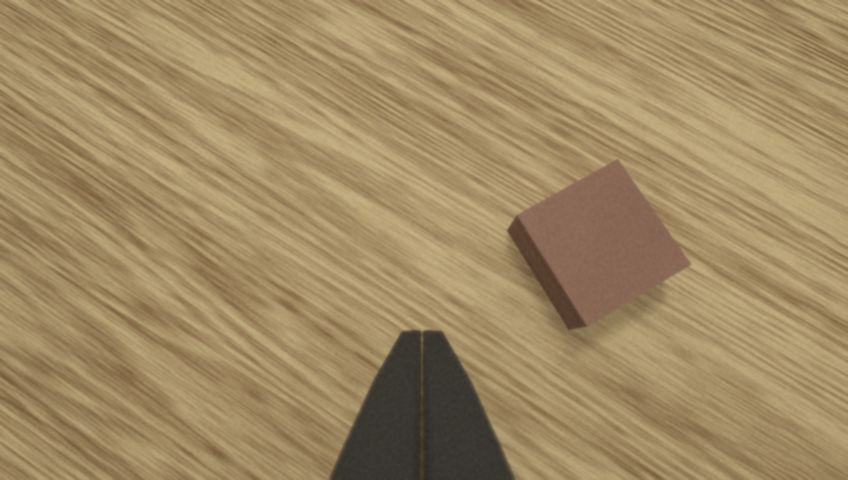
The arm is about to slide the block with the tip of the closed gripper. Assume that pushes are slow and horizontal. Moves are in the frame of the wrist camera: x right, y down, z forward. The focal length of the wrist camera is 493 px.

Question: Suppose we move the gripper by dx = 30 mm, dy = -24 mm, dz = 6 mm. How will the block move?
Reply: It slides, and turns clockwise by about 15° (seen from above).

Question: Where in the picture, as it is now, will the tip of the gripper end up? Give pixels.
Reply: [544, 241]
